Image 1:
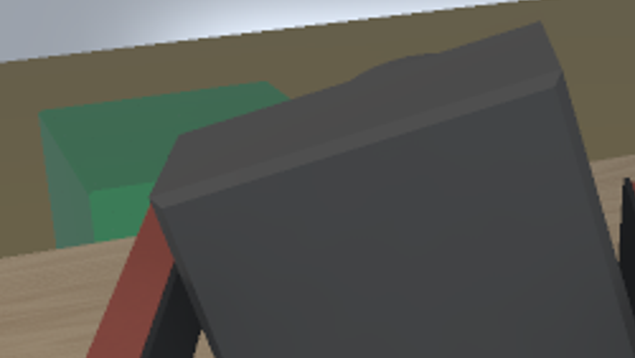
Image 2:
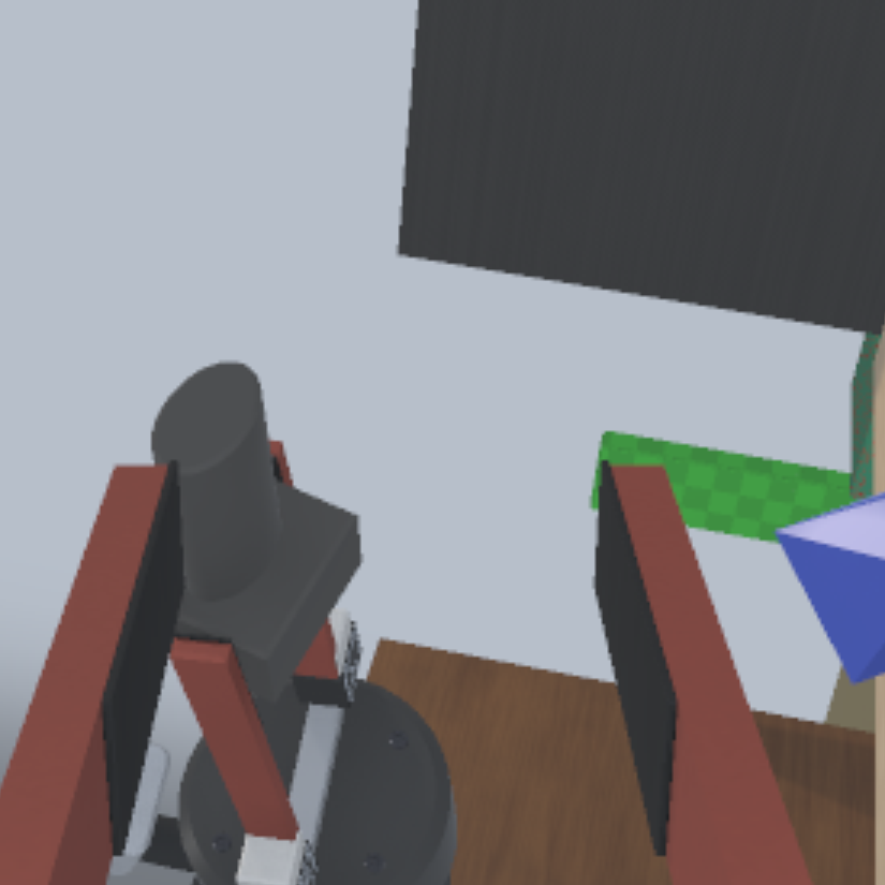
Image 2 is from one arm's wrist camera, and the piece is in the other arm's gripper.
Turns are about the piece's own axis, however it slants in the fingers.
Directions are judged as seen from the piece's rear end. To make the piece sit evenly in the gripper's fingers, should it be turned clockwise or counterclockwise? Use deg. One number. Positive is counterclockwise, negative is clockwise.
-18
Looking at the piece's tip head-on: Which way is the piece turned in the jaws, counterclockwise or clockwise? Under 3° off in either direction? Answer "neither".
Clockwise
